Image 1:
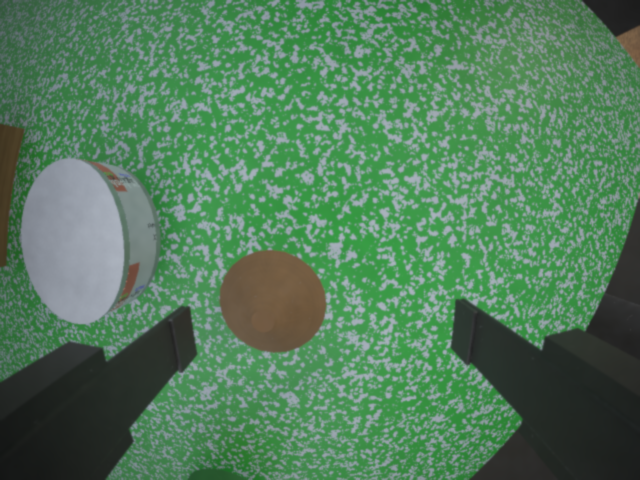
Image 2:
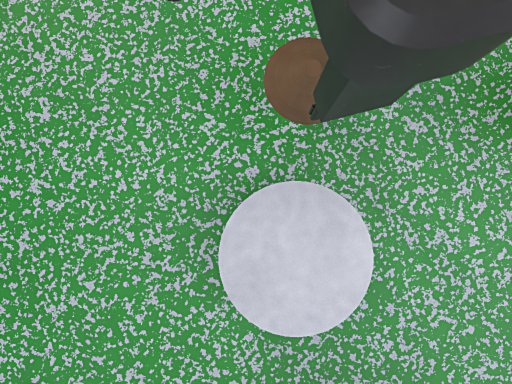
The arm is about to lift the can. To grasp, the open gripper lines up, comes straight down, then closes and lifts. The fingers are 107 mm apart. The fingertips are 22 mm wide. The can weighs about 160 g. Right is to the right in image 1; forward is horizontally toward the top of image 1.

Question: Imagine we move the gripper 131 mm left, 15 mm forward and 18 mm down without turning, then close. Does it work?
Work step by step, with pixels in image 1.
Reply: Open fingertips: [31, 273] and [160, 278]
Their height above the table: 21 mm
Way in: clear.
The fingers overlap it by 14 mm from their tips.
Width at the pads: 82 mm
Once gripped, the pads press on it about 15° from head-on.
Weight: about 160 g
Center of mass: [84, 239], 20 mm horizontally from the middle of where it's gripped
The pads can hold that.
Answer: Yes
